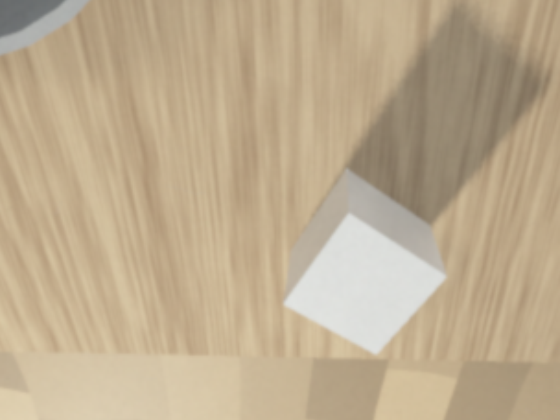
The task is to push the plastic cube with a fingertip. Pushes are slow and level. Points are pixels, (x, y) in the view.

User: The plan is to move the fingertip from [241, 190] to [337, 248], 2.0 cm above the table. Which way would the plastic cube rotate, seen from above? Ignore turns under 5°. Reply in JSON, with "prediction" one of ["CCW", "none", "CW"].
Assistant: {"prediction": "none"}
